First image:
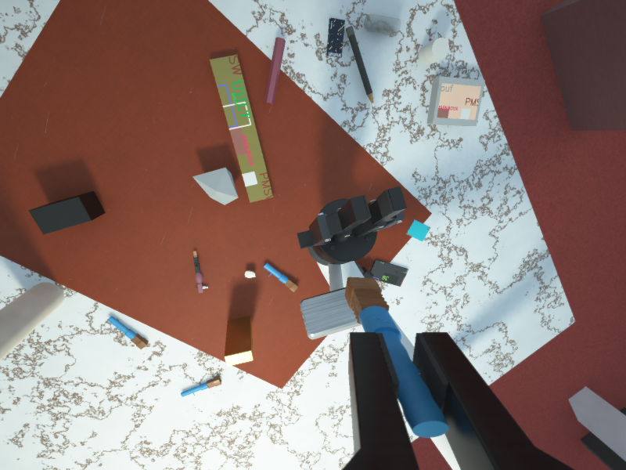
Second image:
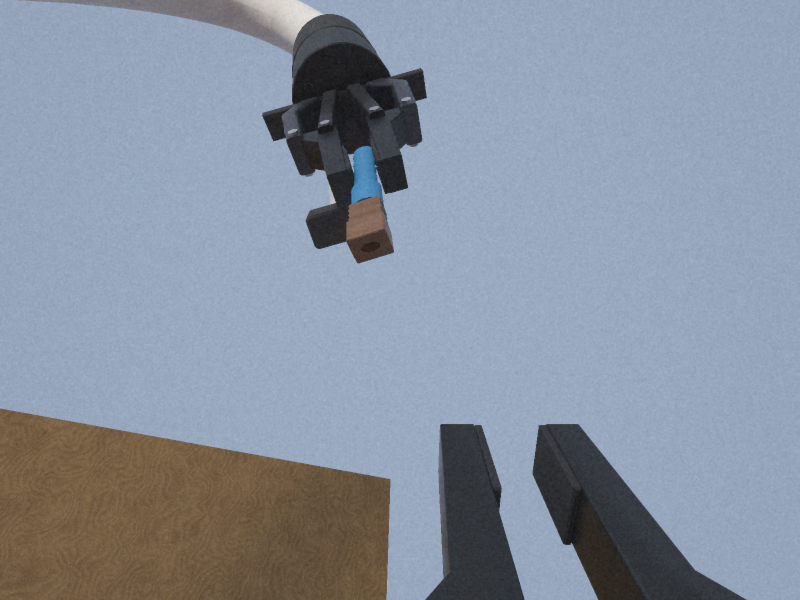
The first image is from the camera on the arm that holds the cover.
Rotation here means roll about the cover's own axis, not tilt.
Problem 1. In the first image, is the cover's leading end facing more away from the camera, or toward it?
Away
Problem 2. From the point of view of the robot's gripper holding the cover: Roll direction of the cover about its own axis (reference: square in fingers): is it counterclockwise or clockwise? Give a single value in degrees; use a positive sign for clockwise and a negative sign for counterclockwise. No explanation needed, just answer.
6
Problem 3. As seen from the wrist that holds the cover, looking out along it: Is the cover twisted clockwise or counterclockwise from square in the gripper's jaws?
Clockwise
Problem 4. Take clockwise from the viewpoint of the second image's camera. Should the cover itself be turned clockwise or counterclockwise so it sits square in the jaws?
Clockwise
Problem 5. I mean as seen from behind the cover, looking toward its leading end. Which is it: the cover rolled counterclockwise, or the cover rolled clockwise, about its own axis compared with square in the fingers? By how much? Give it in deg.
6 degrees clockwise
